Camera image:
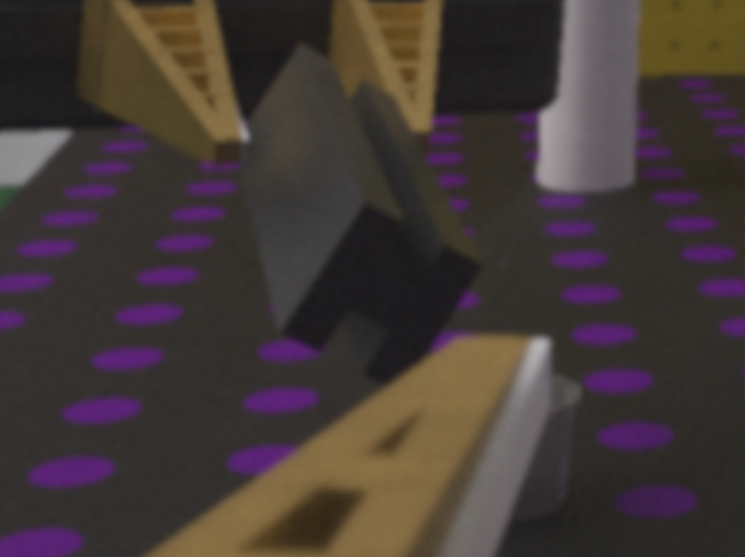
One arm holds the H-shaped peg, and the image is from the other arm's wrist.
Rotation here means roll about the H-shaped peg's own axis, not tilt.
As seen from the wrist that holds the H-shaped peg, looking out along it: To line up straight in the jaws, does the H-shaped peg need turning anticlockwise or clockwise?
Clockwise
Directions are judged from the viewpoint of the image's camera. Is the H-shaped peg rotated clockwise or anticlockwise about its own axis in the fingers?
Clockwise
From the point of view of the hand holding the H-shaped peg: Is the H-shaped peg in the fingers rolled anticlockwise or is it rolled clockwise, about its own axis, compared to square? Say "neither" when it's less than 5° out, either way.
Anticlockwise
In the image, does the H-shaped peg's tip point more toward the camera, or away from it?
Toward
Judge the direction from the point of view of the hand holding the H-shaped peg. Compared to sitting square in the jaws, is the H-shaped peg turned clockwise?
No
